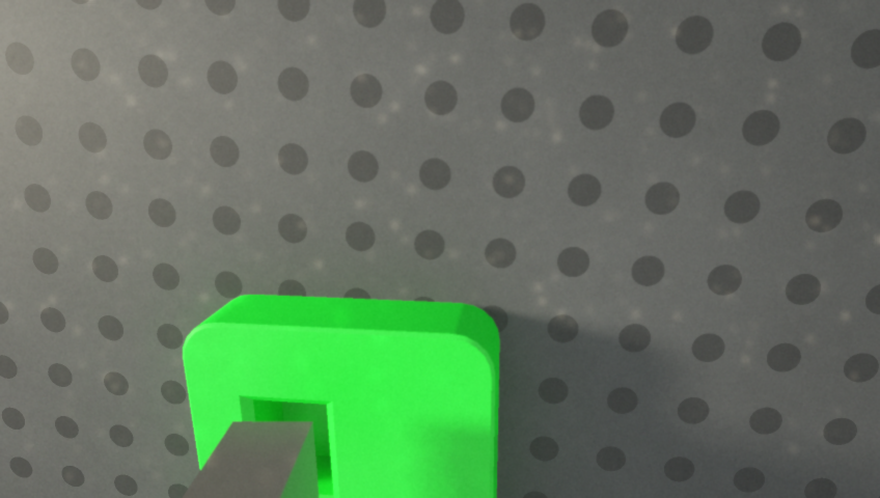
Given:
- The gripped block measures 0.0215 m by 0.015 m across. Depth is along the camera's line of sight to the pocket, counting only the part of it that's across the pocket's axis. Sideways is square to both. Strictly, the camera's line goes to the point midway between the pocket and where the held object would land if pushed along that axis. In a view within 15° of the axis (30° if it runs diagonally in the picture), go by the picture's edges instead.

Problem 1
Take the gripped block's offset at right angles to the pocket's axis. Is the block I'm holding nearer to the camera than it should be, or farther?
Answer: It's nearer than it should be.

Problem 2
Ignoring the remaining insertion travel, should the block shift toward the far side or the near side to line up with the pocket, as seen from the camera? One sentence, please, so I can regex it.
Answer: It should shift toward the far side.

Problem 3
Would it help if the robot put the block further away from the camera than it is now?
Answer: Yes

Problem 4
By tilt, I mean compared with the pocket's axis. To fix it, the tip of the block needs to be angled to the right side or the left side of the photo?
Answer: It needs to be angled to the right side.

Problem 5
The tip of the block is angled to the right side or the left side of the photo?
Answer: It is angled to the left side.
